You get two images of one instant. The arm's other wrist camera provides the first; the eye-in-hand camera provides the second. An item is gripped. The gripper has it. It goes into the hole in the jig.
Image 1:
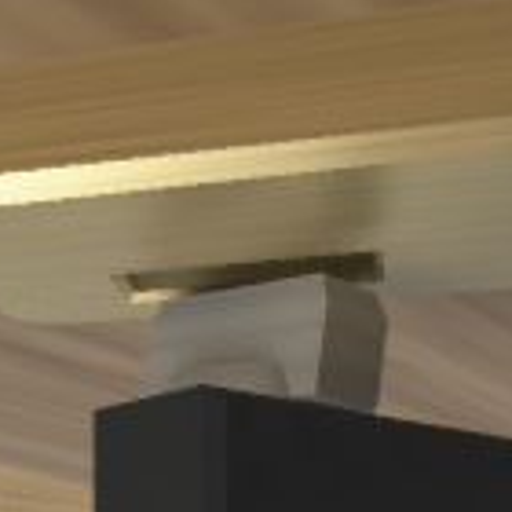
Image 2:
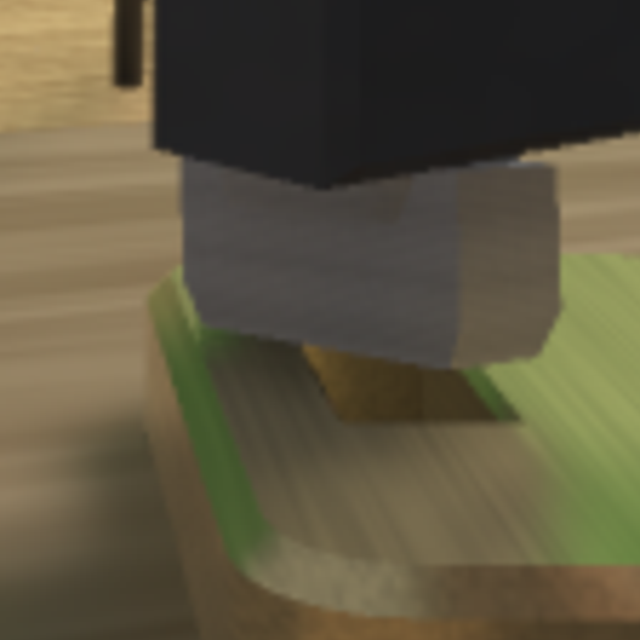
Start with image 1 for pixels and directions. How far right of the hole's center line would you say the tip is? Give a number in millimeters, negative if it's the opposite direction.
2
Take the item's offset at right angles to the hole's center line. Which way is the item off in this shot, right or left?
It's off to the right.
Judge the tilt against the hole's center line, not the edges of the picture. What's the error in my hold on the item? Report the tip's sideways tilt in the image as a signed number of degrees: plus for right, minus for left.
6.9°
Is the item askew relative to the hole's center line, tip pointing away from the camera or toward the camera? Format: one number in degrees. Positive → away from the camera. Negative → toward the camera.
-0.8
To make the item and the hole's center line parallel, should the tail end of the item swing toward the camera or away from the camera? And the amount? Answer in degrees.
toward, 0.8°
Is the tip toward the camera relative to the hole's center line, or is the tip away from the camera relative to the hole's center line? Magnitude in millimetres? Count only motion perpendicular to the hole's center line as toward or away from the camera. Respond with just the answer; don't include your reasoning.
away, 1 mm
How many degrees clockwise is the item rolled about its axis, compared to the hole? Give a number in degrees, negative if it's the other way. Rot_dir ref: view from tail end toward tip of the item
-36.1
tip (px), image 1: [265, 296]
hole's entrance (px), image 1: [247, 278]
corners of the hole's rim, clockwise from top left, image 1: [117, 276], [372, 253], [376, 280], [135, 300]
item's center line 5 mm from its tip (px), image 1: [259, 353]
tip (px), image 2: [363, 341]
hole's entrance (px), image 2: [388, 357]
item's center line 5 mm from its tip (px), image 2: [361, 248]
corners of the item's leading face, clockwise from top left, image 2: [203, 326], [289, 315], [538, 357], [449, 370]
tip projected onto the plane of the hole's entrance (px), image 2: [363, 365]
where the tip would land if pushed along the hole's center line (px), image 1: [265, 282]
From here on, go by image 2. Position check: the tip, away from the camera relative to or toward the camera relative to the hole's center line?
toward
